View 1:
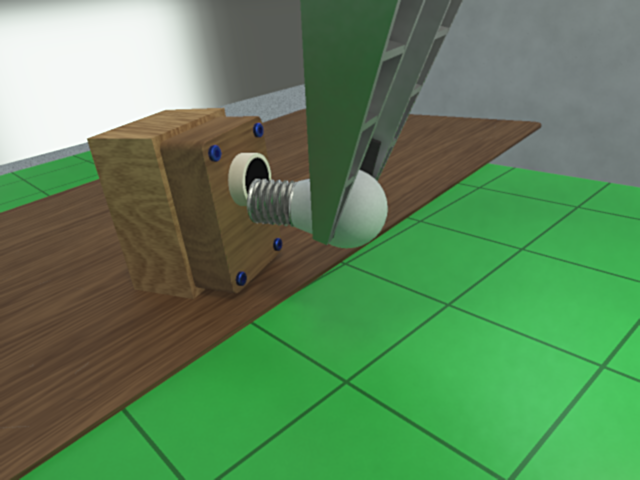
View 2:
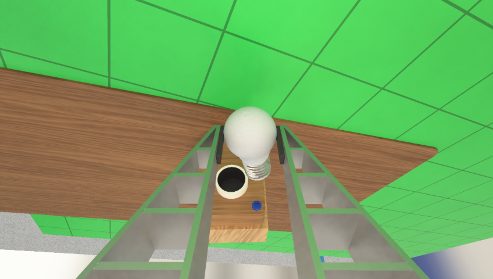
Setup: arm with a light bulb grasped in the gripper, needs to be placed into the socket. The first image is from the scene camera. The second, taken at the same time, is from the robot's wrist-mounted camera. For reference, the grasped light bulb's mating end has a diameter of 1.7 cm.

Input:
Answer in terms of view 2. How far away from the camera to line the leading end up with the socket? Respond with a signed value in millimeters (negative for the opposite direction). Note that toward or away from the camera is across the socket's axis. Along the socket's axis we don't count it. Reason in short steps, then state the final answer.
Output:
View 2: leading end at (258, 169), socket at (231, 179)
View 1: leading end at (255, 200), socket at (257, 180)
Let g be the gap along the axis, d the offset away from view 2's camera, and s the offset to the right in view 2
s ≈ 17.3 mm
In view 2 it looks 3.7 mm out along the axis: 0.46 g + 0.88 d - 0.1 s = 3.7
In view 1 it looks -0.7 mm out along the axis: 0.85 g + 0.19 d - 0.49 s = -0.7
Solving: g = 8.8 mm, d = 1.6 mm
Final answer: -1.6

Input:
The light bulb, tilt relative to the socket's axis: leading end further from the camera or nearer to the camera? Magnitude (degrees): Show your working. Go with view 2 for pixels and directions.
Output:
If it were straight, the light bulb would be seen about 29° from end-on
It's seen about 35° from end-on
Its back end leans 35 - 29 = 6° further from the camera, so its leading end points nearer to the camera
Final answer: 6° nearer

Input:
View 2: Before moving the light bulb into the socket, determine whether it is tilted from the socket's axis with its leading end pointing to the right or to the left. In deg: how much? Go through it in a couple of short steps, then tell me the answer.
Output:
Leading end at (258, 169)
30 mm back along its center line: (251, 139)
If it were straight, that would be at (259, 142)
The difference has a component of 8.0 px to the left
At about 1.84 px/mm, that's 8.0 / 1.84 = 4.3 mm
Its back end leans asin(4.3 / 30) = 8° that way, so its leading end points to the right
Final answer: 8° right

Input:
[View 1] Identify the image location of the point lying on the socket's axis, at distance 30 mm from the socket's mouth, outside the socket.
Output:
(324, 182)

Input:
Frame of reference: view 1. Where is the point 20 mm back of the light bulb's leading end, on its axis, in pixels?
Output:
(306, 205)

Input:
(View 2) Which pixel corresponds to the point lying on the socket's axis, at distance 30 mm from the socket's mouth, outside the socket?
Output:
(228, 154)

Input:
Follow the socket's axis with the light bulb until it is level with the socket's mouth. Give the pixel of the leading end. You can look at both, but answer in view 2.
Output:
(257, 176)

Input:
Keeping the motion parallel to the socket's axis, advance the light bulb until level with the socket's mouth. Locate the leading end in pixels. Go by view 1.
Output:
(235, 199)
